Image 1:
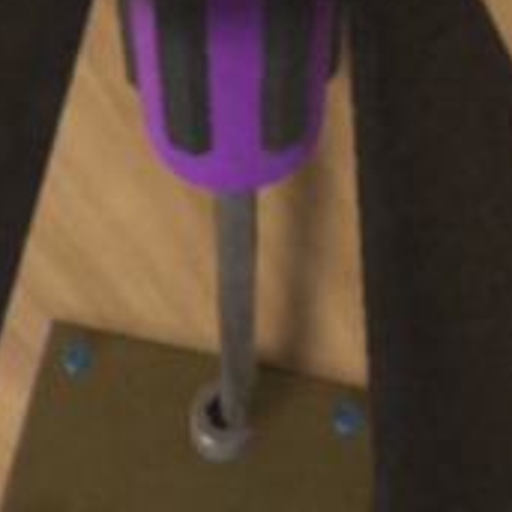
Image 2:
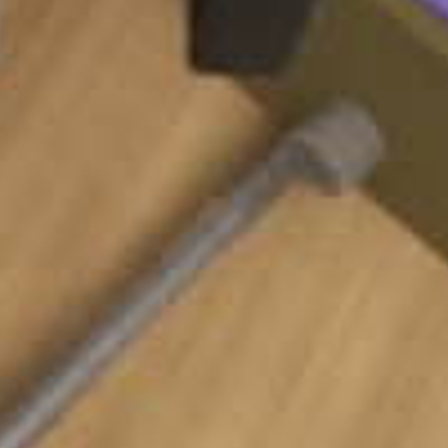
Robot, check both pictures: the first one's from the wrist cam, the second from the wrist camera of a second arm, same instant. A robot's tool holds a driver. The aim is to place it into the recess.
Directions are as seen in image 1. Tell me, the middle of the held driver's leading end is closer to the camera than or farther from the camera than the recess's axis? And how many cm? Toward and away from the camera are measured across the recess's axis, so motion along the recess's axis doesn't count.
closer, 0.06 cm
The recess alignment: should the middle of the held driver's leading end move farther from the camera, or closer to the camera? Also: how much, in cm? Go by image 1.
farther, 0.06 cm
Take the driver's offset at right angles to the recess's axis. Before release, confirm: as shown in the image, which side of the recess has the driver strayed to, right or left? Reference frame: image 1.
Right
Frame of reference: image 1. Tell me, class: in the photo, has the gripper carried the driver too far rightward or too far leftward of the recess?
It has carried it too far rightward.
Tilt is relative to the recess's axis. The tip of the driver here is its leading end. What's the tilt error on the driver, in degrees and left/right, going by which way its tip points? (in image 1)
3.2° right
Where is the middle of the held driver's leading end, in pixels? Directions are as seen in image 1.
(239, 416)
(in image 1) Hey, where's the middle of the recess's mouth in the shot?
(223, 412)
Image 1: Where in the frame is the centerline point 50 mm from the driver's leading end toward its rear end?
(236, 268)
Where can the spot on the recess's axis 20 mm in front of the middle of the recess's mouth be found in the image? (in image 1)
(229, 362)
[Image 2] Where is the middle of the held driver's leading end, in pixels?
(289, 158)
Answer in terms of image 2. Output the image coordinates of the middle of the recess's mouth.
(312, 167)
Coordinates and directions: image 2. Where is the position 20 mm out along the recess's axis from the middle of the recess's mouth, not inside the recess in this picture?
(189, 277)
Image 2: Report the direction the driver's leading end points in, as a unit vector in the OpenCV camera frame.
[0.67, -0.65, 0.35]
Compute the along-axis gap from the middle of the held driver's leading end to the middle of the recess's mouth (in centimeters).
0.13 cm
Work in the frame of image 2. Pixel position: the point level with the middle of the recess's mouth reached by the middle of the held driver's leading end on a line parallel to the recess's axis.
(297, 152)
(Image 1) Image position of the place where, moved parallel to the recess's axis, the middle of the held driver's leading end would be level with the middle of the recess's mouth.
(238, 419)
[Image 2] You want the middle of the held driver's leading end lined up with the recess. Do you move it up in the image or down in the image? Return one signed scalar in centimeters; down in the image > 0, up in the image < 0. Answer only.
0.24
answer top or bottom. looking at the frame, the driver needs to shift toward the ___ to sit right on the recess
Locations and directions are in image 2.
bottom
